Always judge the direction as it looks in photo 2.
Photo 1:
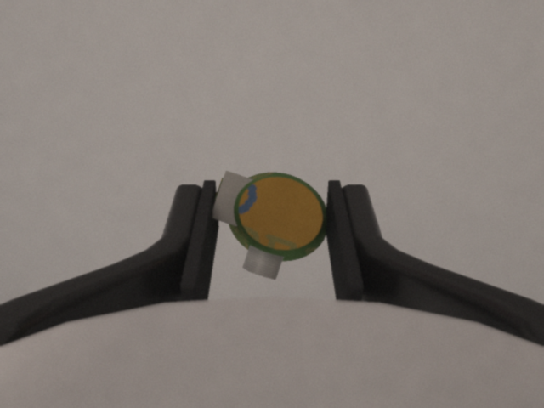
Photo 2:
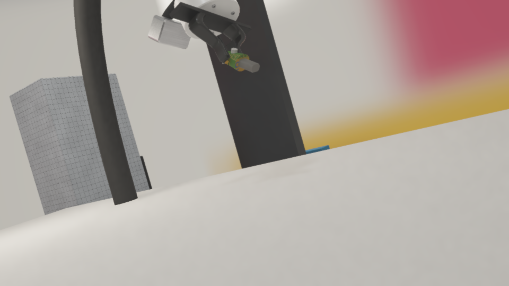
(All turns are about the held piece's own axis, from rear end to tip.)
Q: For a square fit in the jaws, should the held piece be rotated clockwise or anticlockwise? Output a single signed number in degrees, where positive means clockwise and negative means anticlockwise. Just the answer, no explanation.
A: 19
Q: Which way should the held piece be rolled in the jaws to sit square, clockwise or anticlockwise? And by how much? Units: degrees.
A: 19 degrees clockwise
